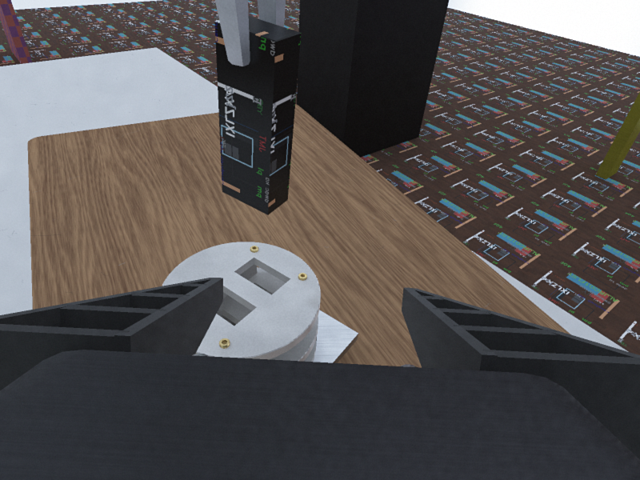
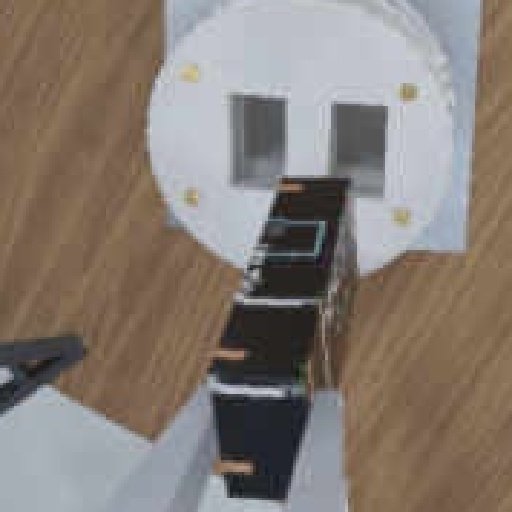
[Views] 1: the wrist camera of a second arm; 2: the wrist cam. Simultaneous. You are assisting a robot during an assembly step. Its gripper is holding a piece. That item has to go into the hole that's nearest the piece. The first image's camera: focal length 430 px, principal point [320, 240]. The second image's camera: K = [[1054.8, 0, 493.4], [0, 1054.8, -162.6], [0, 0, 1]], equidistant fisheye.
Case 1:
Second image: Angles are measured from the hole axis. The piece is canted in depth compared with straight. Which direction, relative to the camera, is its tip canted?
Toward the camera
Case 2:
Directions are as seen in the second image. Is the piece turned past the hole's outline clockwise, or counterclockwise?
counterclockwise
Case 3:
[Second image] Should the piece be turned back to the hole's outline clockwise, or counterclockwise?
clockwise
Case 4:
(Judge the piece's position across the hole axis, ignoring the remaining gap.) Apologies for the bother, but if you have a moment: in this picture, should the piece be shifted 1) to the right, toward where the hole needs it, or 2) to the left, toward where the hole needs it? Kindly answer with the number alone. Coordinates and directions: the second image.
1
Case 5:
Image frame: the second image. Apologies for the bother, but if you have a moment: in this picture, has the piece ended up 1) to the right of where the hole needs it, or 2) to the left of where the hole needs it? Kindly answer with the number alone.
2
